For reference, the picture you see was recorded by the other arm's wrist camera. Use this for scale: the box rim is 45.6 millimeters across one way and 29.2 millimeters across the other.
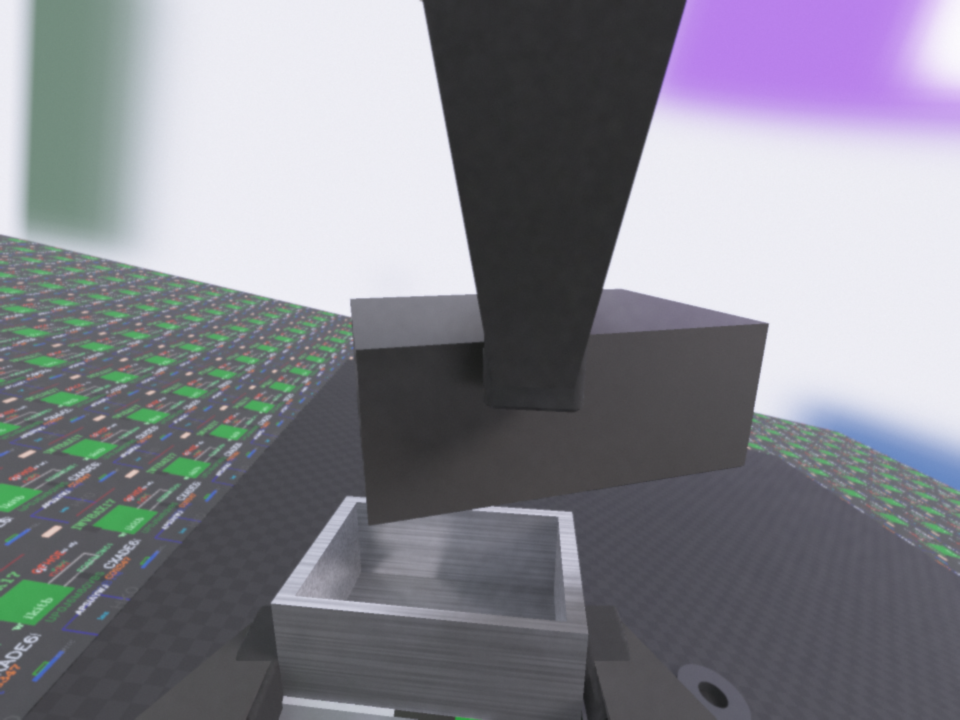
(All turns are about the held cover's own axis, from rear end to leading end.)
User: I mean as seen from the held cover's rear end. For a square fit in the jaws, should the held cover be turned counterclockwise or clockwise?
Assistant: clockwise
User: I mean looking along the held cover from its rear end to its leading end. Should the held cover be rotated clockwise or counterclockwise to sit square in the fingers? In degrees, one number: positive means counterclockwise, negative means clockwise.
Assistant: -22
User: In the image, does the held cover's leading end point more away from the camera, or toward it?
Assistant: away
